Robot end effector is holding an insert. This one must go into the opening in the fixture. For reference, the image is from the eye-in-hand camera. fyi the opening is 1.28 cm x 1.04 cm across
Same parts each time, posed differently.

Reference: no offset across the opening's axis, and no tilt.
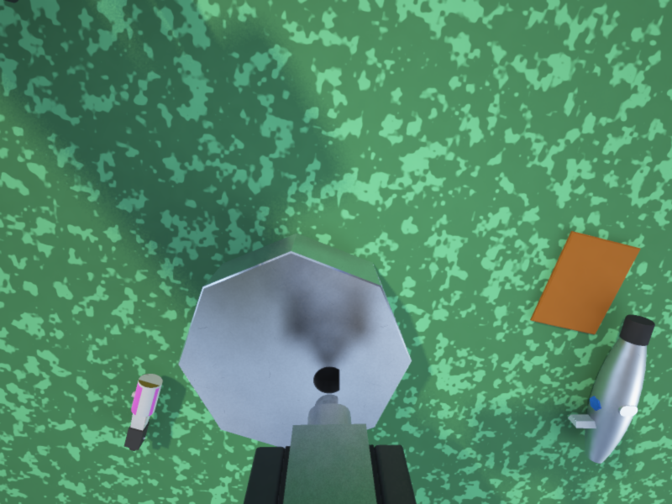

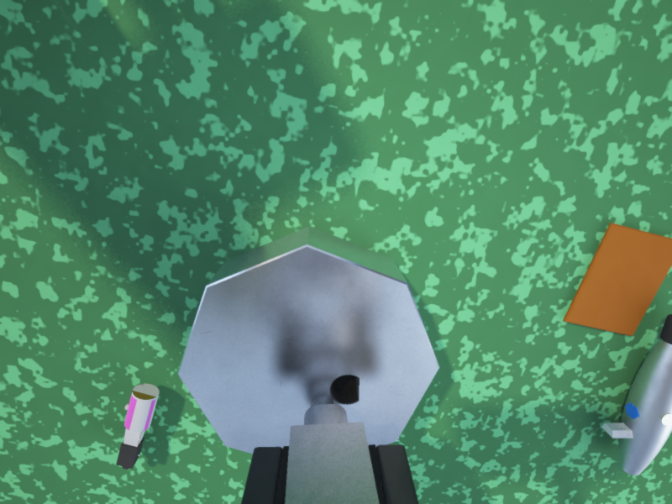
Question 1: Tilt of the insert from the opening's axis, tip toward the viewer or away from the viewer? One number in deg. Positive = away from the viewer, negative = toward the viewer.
1

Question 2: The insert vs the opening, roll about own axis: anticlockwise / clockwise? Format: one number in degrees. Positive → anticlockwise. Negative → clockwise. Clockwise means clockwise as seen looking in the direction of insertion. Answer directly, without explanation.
0

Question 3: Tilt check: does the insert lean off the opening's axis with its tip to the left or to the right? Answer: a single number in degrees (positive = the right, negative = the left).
-2

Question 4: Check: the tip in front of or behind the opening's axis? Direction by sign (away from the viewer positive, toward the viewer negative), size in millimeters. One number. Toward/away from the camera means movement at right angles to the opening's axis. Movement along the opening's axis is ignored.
7.0

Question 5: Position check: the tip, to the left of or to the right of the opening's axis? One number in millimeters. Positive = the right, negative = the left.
-9.0
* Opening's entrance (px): (347, 389)
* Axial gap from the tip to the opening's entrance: 0.3 mm

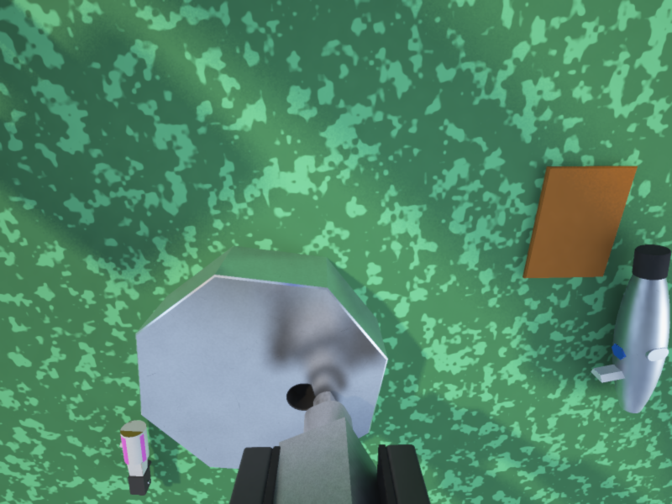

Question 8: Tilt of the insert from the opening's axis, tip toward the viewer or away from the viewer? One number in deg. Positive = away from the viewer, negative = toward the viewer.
0

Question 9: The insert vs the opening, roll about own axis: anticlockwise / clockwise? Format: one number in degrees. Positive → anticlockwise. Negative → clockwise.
11

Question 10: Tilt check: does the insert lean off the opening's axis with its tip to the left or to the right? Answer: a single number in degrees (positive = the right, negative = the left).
0

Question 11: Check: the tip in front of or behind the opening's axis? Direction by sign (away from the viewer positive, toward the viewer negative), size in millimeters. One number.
0.9

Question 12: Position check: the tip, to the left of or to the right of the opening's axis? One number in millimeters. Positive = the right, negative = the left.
9.2
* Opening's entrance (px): (304, 397)
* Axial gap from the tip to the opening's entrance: 1.7 mm
